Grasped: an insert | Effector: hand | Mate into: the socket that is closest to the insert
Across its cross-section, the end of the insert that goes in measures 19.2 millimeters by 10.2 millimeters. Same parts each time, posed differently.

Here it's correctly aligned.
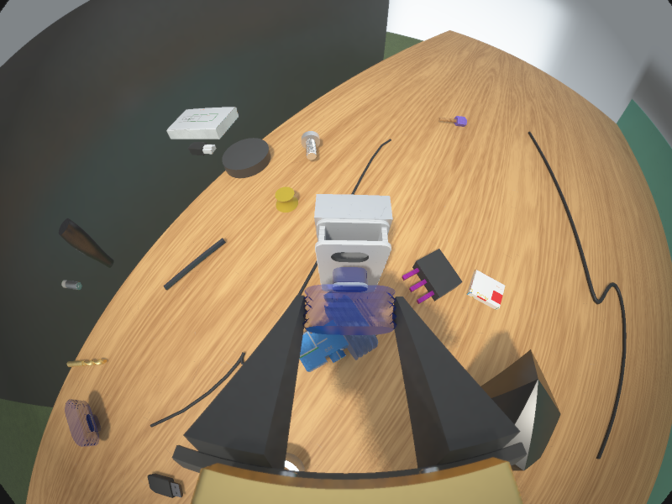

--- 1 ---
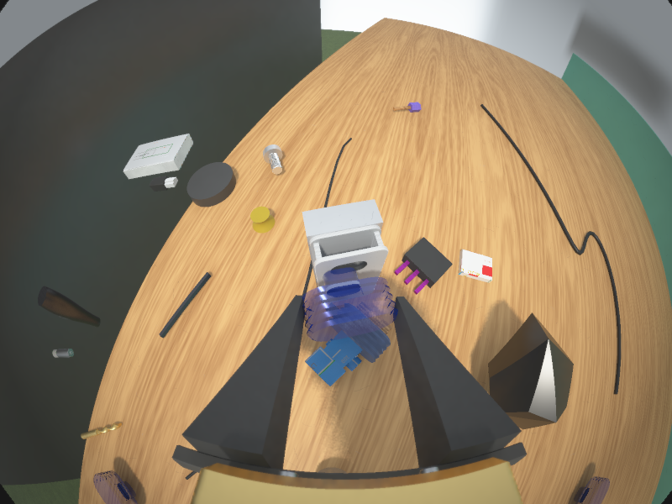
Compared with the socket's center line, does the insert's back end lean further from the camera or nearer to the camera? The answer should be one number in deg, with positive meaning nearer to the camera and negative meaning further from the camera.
7
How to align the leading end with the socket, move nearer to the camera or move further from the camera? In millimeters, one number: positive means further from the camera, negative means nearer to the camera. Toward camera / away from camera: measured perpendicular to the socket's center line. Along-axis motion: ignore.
1.0
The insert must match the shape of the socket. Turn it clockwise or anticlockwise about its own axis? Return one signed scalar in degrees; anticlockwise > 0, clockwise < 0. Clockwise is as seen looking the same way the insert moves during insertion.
6
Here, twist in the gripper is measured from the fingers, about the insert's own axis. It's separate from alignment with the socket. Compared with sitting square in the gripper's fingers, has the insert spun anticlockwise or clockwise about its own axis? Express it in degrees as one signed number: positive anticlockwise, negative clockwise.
-4
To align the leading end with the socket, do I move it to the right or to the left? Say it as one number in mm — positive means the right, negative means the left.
6.3
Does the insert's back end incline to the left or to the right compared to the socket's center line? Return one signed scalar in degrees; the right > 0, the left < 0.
2
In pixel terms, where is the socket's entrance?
(349, 267)

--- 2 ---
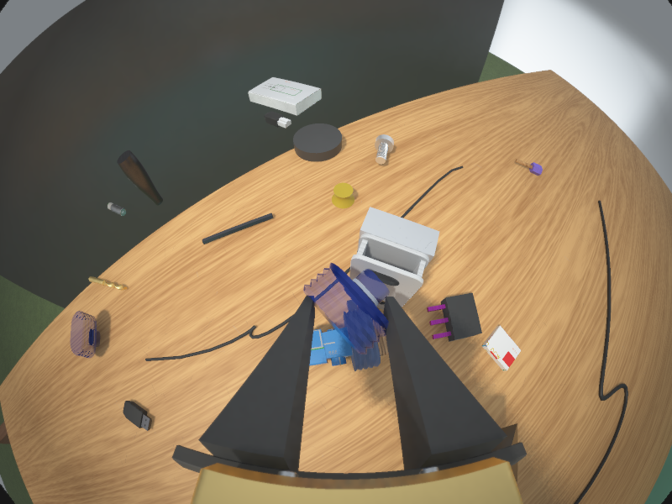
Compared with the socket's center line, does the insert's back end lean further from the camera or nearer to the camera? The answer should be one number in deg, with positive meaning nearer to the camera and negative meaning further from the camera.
-2
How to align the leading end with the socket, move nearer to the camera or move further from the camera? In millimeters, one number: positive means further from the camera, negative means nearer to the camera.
5.9
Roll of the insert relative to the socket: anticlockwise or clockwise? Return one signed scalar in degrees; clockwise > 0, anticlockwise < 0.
8
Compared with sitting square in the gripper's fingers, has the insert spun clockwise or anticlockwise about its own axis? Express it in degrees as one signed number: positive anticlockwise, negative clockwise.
-6
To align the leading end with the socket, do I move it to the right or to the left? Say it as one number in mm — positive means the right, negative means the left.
1.4
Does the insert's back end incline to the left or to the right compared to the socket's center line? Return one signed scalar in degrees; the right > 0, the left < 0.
-26
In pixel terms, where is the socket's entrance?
(381, 278)

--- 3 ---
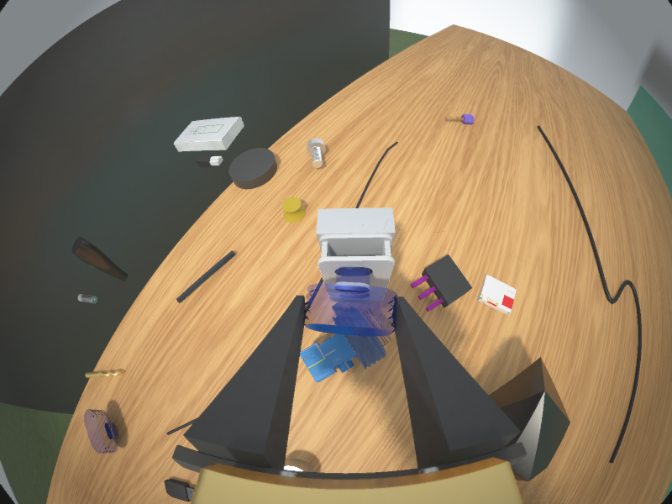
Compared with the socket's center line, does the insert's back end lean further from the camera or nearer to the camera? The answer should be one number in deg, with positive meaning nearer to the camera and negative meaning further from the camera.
0
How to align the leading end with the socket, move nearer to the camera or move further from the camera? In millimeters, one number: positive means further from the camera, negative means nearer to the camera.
3.7
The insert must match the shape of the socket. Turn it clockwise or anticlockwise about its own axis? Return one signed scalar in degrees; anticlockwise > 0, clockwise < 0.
-2
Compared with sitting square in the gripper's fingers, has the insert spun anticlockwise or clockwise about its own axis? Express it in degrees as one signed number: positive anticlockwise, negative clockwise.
6
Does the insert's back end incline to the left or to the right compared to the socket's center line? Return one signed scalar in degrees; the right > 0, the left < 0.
-5
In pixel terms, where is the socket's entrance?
(353, 271)

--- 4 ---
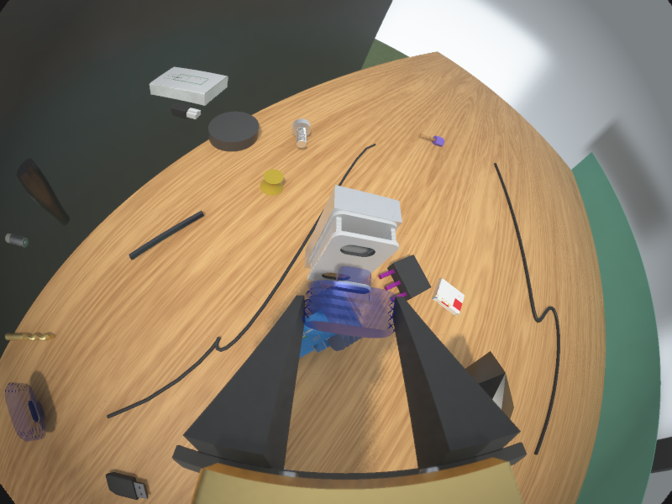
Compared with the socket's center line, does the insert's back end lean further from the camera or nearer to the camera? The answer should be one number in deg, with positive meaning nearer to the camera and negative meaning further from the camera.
2
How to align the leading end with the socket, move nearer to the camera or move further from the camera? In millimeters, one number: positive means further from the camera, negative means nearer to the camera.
4.4
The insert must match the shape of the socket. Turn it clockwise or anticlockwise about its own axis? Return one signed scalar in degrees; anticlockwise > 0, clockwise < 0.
-10
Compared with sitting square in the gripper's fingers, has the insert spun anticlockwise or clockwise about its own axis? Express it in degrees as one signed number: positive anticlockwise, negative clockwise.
-7
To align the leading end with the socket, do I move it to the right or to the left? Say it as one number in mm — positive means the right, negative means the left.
1.9
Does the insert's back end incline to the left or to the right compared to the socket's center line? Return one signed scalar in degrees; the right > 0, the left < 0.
-6
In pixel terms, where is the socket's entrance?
(357, 251)

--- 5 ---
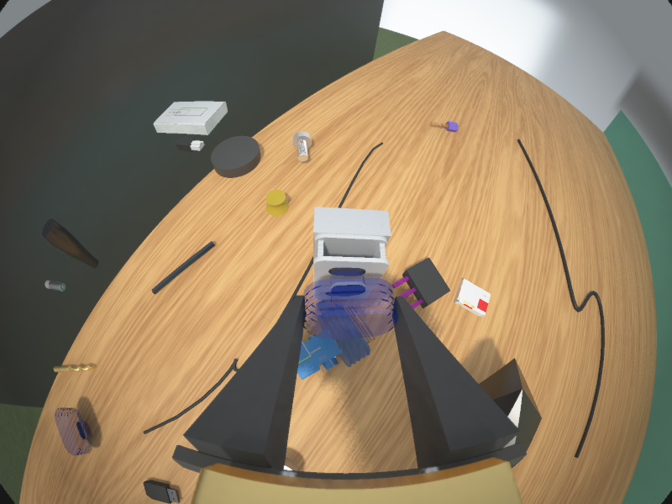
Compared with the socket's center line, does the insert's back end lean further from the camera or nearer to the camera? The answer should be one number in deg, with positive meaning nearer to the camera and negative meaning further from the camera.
17
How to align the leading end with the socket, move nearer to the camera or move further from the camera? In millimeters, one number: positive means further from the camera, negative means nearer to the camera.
-0.3
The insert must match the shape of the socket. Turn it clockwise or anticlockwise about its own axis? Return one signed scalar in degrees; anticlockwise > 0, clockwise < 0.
-5
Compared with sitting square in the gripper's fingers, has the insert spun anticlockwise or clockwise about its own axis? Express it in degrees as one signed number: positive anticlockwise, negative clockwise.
1
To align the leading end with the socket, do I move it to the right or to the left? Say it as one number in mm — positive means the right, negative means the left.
0.1
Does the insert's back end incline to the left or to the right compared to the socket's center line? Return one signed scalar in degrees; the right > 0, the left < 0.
3
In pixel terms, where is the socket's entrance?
(347, 271)

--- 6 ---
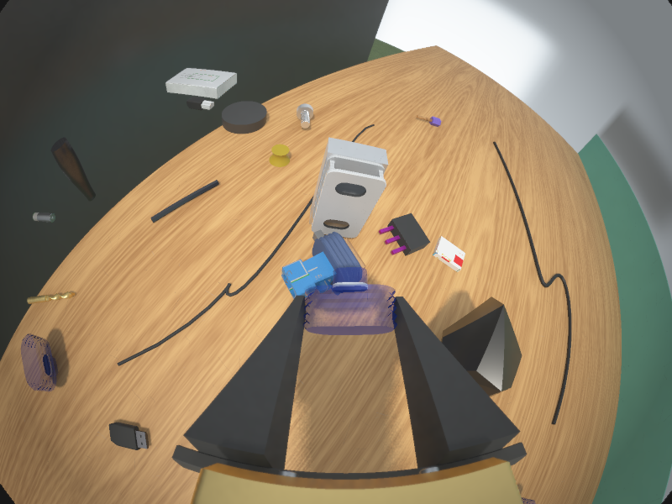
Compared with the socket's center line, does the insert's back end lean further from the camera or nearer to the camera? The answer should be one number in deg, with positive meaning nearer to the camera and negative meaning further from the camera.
0
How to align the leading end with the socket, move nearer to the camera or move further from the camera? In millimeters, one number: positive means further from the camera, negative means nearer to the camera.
1.6
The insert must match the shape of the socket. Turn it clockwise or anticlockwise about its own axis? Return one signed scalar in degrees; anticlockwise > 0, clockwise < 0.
-19
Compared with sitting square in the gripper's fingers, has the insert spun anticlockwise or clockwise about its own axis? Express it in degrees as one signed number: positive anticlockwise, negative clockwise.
6
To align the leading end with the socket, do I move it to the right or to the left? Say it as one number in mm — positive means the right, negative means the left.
0.8
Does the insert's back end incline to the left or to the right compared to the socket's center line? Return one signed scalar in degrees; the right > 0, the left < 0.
0
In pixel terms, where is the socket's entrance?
(350, 190)
